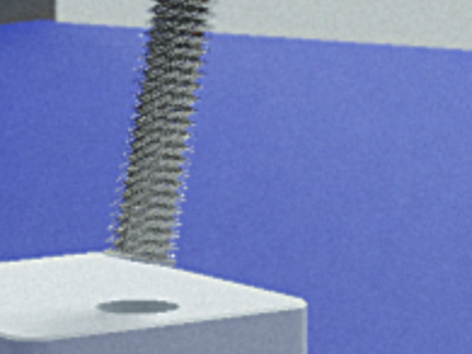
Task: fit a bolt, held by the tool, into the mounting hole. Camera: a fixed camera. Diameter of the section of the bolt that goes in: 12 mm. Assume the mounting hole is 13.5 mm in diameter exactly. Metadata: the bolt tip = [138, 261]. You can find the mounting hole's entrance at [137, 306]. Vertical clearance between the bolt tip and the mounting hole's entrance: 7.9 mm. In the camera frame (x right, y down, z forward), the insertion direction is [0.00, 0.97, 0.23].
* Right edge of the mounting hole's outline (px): [180, 306]
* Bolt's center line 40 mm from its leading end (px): [182, 6]
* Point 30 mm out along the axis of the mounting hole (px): [135, 116]
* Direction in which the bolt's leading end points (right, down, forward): [-0.17, 0.98, 0.10]
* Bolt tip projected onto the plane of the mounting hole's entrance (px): [139, 310]
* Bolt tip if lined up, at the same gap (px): [137, 257]
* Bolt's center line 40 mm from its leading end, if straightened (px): [136, 3]

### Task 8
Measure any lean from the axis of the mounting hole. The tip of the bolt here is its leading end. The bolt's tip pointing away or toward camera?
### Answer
toward

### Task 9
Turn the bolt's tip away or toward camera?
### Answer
away

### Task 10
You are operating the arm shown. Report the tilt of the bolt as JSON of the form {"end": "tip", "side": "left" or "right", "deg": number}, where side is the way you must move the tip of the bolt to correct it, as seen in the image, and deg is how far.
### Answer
{"end": "tip", "side": "right", "deg": 10}

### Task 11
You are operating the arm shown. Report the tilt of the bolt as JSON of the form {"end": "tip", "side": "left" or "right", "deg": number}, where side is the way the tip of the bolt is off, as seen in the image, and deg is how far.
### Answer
{"end": "tip", "side": "left", "deg": 10}

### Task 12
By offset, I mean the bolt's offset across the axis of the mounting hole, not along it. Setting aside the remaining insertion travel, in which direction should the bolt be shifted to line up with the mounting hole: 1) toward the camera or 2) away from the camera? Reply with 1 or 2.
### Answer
2
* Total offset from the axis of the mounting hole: 3.8 mm
